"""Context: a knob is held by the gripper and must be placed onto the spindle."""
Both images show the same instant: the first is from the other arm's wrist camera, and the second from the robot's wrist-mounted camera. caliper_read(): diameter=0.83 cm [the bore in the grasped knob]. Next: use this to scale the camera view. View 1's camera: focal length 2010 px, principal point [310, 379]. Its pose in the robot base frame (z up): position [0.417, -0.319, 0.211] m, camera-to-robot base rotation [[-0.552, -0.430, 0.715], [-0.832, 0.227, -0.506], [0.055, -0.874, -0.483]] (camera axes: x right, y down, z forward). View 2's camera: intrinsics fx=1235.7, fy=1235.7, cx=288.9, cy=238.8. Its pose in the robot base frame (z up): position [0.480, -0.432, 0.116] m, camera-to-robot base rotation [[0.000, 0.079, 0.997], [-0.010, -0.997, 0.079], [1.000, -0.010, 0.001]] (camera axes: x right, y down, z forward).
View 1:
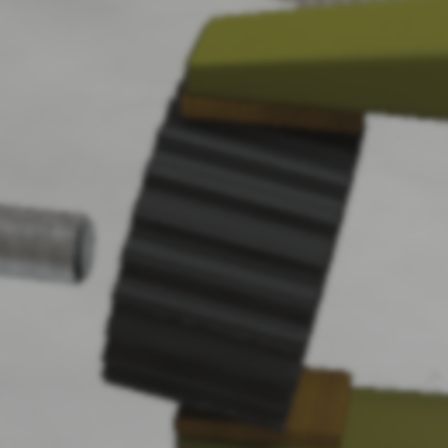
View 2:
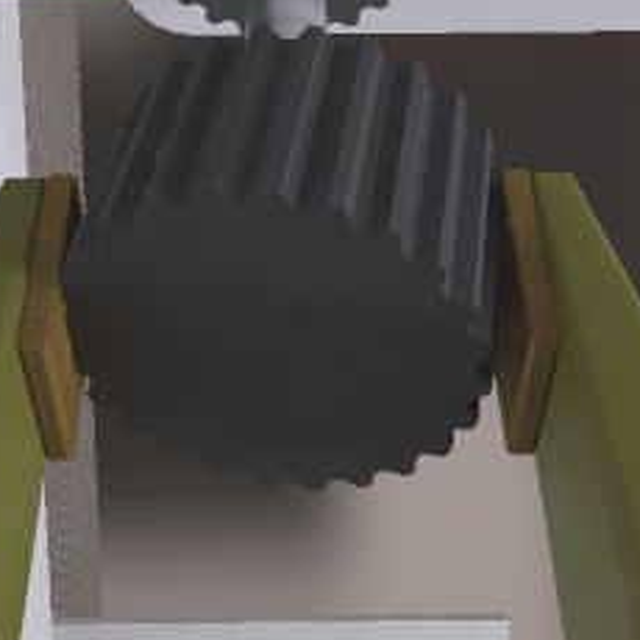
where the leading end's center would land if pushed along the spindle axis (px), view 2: [306, 148]
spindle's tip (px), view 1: [89, 250]
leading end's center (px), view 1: [146, 228]
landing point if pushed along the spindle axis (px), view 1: [96, 223]
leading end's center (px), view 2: [307, 188]
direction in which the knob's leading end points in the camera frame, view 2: [0.16, -0.68, 0.71]
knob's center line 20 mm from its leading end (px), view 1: [323, 277]
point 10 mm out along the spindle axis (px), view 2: [288, 193]
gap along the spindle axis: 5.6 mm

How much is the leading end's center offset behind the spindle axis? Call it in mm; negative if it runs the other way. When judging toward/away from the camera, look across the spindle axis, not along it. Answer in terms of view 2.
3.4
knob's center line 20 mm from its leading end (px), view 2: [268, 355]
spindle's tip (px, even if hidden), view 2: [287, 120]
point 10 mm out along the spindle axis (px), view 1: [179, 260]

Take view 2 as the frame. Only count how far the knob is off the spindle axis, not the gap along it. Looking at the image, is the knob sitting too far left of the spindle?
No

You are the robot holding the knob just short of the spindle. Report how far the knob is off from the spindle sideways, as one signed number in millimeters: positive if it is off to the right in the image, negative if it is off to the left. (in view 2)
+1.7 mm

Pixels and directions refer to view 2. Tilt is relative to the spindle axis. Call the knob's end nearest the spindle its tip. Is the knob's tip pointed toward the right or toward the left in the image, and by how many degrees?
Toward the right, 10°
